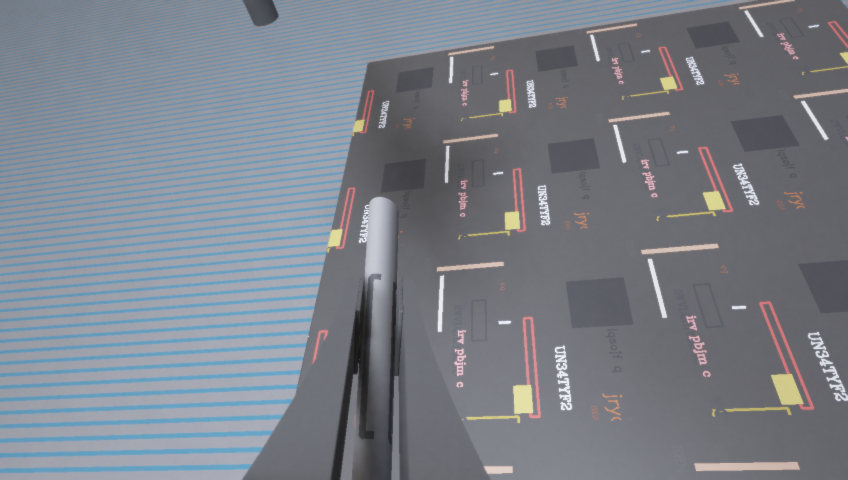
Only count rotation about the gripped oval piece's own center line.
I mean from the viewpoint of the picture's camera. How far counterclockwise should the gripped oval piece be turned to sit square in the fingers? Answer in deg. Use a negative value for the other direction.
-20.7
